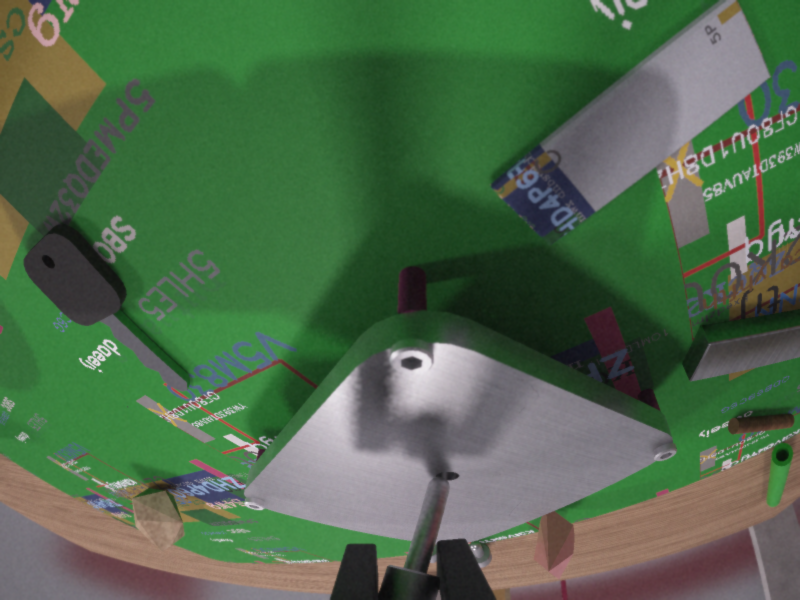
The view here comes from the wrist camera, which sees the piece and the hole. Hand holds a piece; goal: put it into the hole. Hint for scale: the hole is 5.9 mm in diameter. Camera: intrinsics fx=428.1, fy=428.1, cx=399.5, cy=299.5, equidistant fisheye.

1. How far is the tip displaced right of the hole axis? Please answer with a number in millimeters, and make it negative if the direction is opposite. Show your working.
Tip at [441, 477], hole at [447, 476]
Gap along the axis ≈ 0.3 mm
Pushed straight in, it lands at [441, 476]
Its miss has a component of 6.1 px left
Scale that way ≈ 4.05 px/mm
Offset = 6.1 / 4.05 = 1.5 mm
Answer: -1.5
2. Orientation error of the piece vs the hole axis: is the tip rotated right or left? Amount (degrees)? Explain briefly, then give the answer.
Tip at [441, 477]
30 mm back along its center line: [408, 593]
If it were straight, that would be at [443, 596]
The difference has a component of 35.8 px left
At about 4.5 px/mm, that's 35.8 / 4.5 = 8.0 mm
Its tail end leans asin(8.0 / 30) = 15° that way, so its tip points right
Answer: Right, 15°
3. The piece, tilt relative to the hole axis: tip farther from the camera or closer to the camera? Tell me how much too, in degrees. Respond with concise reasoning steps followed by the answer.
If it were straight, the piece would be seen about 68° from end-on
It's seen about 75° from end-on
Its tail end leans 75 - 68 = 7° farther from the camera, so its tip points closer to the camera
Answer: Closer, 7°
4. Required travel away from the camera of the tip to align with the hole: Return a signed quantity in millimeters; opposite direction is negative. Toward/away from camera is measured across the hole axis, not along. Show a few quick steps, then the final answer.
Tip at [441, 477], hole at [447, 476]
Gap along the axis ≈ 0.3 mm
Pushed straight in, it lands at [441, 476]
Its miss has a component of 0.2 px closer to the camera
Scale that way ≈ 1.52 px/mm
Offset = 0.2 / 1.52 = 0.1 mm
Answer: +0.1
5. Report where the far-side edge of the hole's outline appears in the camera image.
[447, 480]
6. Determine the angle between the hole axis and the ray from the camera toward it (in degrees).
67°
